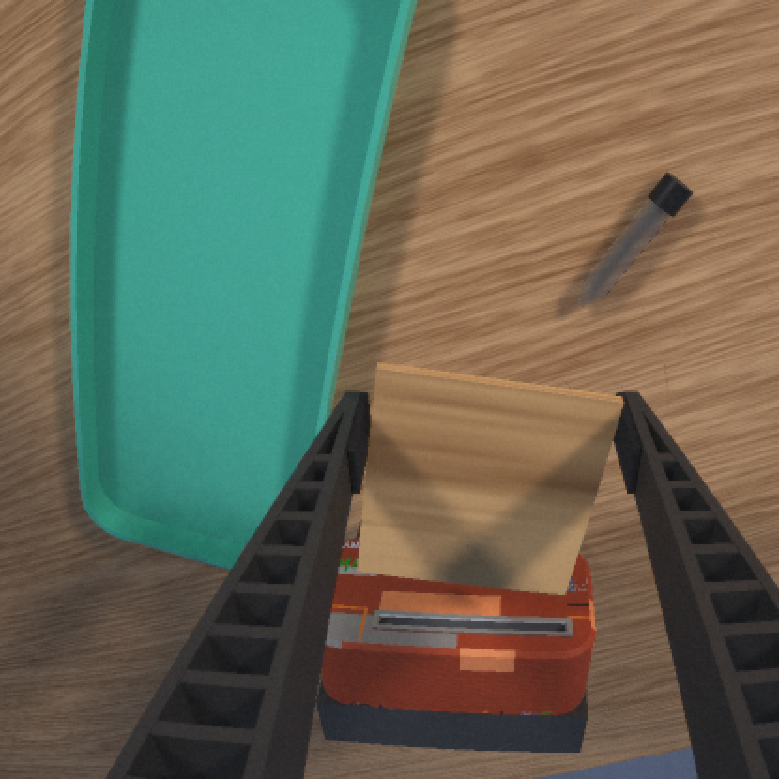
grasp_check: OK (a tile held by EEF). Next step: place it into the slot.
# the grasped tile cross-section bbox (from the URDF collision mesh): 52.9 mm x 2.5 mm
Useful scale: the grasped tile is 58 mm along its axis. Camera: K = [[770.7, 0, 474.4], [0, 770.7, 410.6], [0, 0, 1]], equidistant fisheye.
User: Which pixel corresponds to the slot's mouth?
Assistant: [472, 623]
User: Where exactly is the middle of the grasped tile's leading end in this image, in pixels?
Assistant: [462, 581]
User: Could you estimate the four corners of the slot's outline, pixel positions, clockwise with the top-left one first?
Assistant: [380, 615], [565, 622], [565, 630], [379, 622]
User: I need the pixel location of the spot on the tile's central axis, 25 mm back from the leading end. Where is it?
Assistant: [477, 504]
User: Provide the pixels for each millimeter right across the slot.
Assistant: 3.5
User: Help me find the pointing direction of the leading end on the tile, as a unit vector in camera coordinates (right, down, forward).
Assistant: [-0.16, 0.85, 0.50]
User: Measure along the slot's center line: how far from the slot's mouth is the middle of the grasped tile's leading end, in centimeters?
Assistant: 2.76 cm
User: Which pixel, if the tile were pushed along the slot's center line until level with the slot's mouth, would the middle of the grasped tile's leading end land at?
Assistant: [462, 651]
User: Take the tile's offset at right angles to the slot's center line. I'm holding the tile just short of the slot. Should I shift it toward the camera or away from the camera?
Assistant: I should shift it away from the camera.
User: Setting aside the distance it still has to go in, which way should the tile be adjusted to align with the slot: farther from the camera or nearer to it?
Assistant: Farther
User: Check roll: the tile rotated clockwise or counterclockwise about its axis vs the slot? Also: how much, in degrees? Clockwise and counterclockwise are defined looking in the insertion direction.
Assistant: 2.7° counterclockwise
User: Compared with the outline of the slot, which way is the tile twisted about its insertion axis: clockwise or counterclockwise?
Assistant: It's twisted counterclockwise.
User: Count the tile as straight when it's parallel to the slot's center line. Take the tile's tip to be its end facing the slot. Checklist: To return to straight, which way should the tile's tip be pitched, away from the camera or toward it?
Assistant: The tip should be pitched 1.5° away from the camera.
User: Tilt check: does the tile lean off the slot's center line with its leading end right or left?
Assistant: Left
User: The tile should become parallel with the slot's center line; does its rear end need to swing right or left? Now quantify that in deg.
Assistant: 8.5° left
